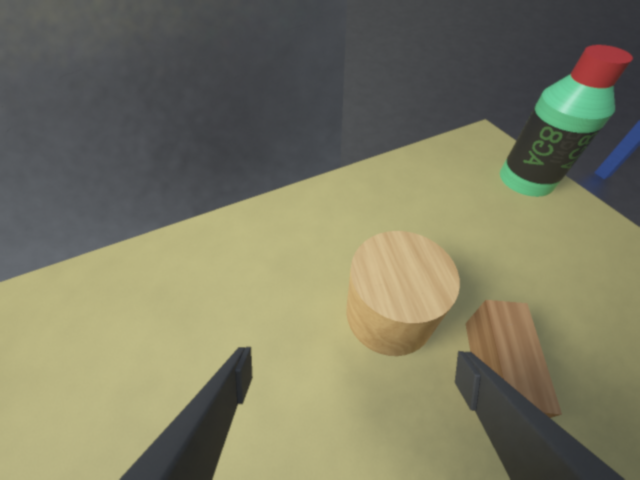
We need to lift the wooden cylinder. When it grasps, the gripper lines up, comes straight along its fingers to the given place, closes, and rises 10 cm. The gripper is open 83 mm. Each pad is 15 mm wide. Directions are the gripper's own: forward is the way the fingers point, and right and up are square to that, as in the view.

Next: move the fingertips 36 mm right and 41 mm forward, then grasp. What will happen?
It slips out as the fingers close.

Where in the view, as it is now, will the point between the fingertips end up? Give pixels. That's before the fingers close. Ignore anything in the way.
(415, 318)

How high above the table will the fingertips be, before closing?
50 mm

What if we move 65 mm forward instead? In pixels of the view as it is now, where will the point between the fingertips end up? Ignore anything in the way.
(345, 300)

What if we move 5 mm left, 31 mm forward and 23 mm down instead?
(338, 367)

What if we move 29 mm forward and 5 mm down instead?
(348, 338)

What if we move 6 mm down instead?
(352, 377)
